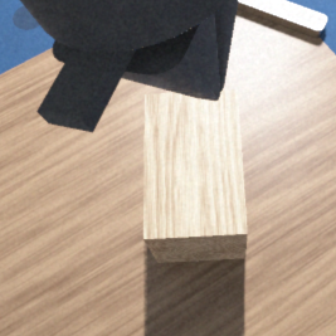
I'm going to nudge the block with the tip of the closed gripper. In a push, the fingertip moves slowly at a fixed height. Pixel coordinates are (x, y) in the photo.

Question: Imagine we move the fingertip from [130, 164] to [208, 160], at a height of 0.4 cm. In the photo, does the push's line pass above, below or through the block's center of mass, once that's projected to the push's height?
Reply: Above it

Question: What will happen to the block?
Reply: It slides, and turns clockwise by about 30° (seen from above).
